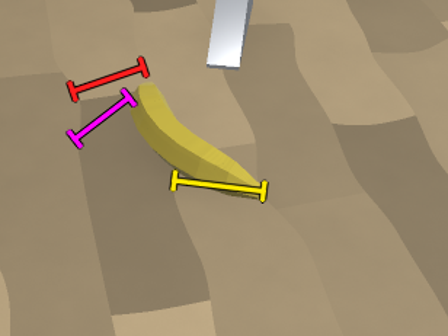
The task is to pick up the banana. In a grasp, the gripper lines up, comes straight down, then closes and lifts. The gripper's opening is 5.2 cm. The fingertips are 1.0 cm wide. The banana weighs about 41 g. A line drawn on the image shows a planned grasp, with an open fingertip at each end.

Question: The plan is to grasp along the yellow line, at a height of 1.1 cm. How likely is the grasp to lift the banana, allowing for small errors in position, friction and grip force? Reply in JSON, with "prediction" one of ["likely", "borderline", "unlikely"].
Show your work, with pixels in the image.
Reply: Open fingertips: (174, 180) and (263, 191)
Way in: clear.
The fingers overlap it by 0.6 cm from their tips.
They meet a corner or a slope.
That's too steep for friction to hold.
Answer: {"prediction": "unlikely"}
